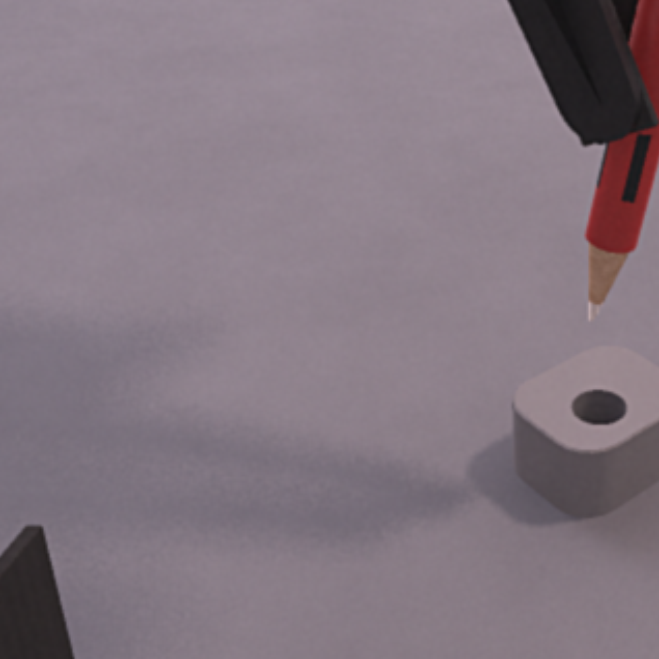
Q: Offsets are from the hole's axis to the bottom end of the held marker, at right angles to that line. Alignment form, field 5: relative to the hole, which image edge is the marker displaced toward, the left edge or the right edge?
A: Left edge
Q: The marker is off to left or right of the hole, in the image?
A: Left
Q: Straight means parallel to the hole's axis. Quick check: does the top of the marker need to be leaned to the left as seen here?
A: Yes.
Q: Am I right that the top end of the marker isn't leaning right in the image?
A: No
